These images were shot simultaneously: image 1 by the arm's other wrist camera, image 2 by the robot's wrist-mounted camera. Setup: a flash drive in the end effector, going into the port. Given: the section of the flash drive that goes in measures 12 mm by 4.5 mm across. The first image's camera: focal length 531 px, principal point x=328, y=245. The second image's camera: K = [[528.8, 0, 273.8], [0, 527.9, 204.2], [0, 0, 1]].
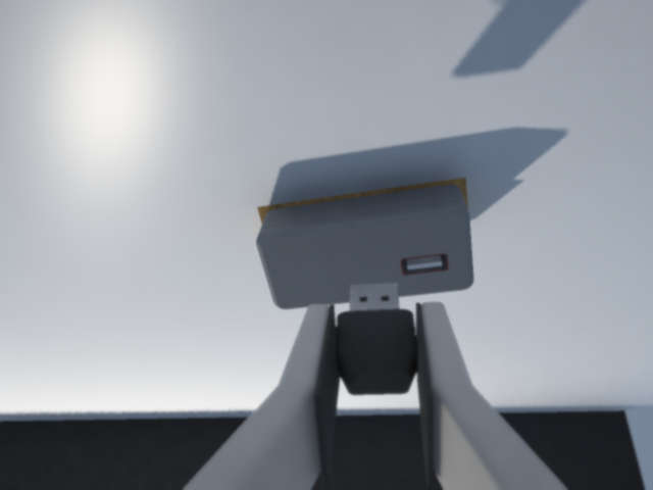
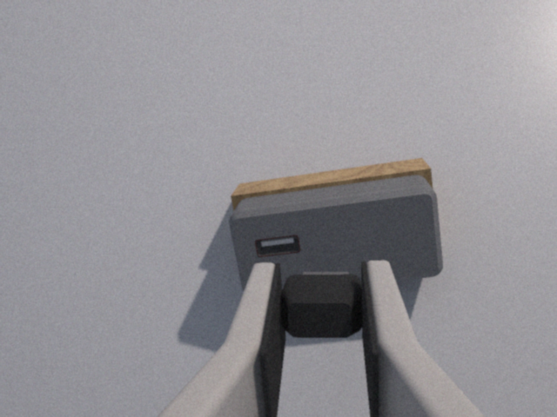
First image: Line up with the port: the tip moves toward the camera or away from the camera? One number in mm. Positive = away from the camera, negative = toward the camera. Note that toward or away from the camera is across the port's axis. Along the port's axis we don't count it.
4.2
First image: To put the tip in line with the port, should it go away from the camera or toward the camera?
Away
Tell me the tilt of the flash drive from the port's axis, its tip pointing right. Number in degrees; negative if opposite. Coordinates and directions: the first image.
-1.1
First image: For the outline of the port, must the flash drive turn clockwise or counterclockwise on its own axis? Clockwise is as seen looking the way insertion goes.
Counterclockwise
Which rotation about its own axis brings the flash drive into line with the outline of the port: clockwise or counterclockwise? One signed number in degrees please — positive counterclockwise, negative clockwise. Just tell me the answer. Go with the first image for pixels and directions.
5.9
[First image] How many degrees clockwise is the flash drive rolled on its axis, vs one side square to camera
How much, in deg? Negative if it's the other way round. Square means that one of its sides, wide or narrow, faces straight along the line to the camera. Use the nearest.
-0.5
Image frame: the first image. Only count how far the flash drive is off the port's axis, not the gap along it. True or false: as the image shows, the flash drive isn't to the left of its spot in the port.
False
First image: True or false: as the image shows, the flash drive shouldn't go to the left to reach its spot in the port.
True
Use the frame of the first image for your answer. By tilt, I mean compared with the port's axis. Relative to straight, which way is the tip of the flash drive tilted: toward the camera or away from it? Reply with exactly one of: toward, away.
toward
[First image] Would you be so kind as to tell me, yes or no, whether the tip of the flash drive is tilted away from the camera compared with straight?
No
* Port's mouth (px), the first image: x=424, y=264
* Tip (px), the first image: x=373, y=289
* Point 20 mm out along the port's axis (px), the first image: x=431, y=307
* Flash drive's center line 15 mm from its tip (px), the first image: x=375, y=333
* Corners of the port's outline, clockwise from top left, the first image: x=401, y=259, x=446, y=254, x=447, y=269, x=403, y=274
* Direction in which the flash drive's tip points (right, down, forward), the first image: [0.04, -0.61, 0.79]
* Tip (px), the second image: x=325, y=279
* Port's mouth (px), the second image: x=277, y=246
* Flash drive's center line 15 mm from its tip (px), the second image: x=322, y=298
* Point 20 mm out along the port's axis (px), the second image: x=270, y=273
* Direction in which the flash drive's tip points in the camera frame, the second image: [0.14, -0.15, 0.98]
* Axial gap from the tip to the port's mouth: 16.7 mm
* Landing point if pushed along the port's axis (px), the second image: x=326, y=256
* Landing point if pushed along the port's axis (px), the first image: x=373, y=255
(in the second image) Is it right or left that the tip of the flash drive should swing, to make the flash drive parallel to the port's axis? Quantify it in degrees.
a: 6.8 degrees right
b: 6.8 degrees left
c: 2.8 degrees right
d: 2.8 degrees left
d
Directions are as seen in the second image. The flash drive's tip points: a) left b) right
b
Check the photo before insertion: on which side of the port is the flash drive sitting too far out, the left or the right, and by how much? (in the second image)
The right, 14.5 mm
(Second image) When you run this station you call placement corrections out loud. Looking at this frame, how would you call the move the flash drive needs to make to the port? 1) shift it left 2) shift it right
1
